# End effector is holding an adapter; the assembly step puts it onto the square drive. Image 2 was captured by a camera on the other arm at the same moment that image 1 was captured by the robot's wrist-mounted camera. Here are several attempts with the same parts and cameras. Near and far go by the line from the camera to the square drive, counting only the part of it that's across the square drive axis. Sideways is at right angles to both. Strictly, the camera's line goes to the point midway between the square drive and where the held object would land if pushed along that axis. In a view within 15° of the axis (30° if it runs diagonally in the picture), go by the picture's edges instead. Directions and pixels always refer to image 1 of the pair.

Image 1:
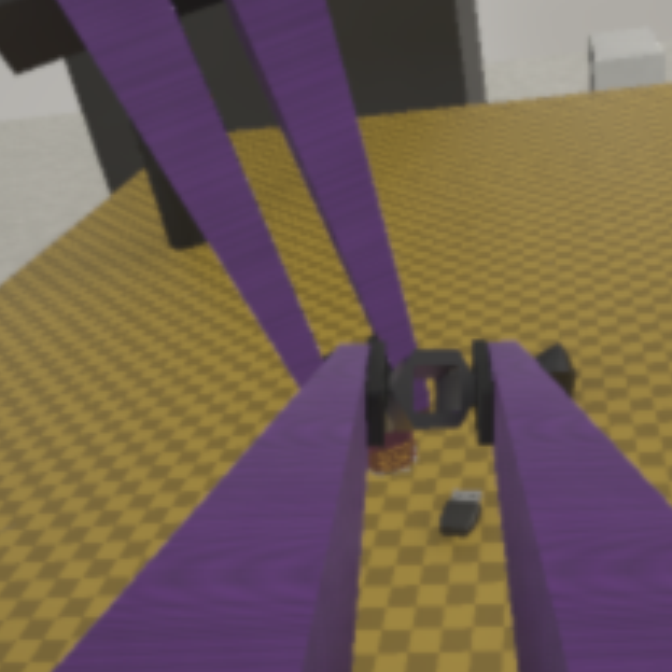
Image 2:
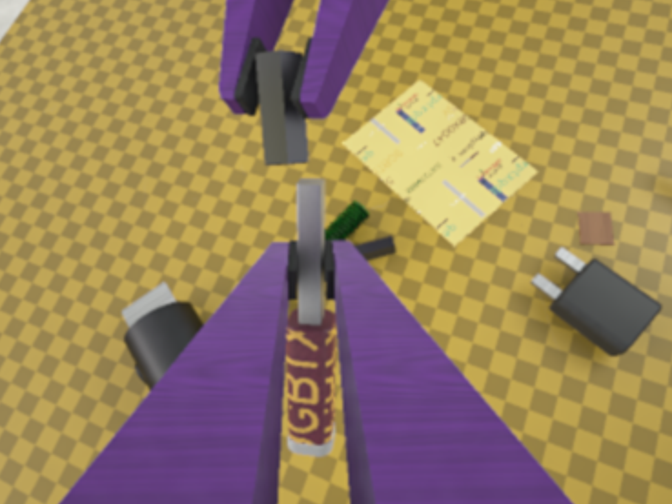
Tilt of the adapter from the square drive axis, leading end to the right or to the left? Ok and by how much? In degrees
8 deg left

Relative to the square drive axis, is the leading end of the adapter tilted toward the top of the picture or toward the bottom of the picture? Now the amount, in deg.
9 deg up

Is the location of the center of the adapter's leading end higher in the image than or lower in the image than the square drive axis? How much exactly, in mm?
4 mm lower

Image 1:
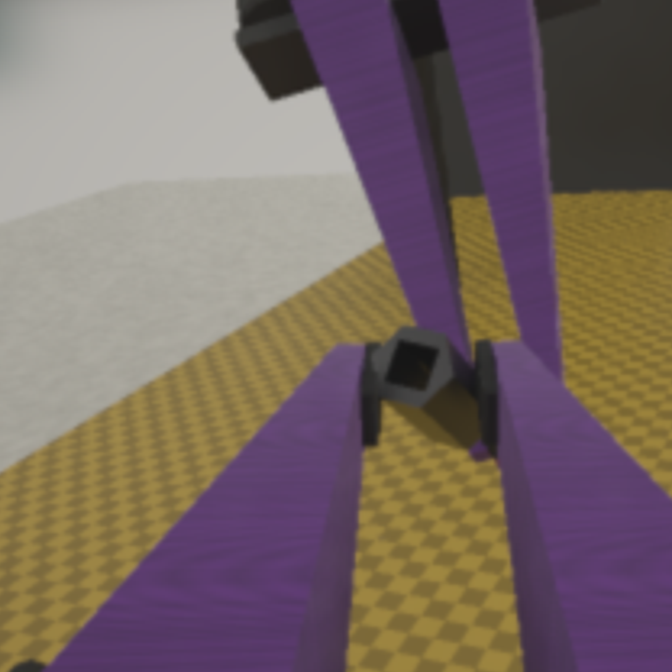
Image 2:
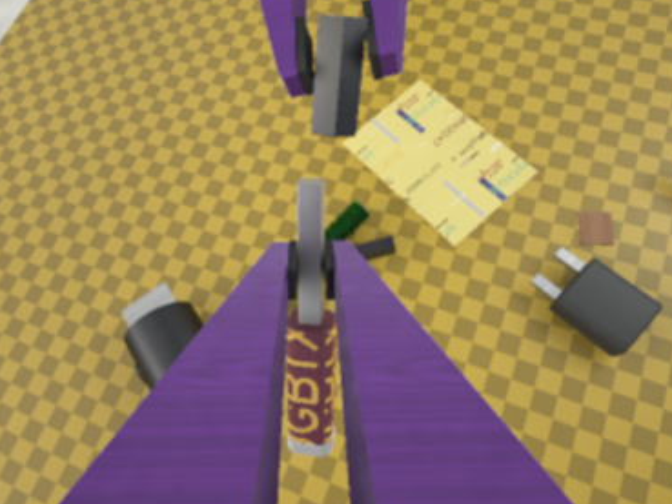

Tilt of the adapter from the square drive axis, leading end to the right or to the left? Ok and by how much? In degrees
4 deg right

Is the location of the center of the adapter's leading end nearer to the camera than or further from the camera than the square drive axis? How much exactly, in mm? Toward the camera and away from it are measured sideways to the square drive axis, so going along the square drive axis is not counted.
5 mm nearer
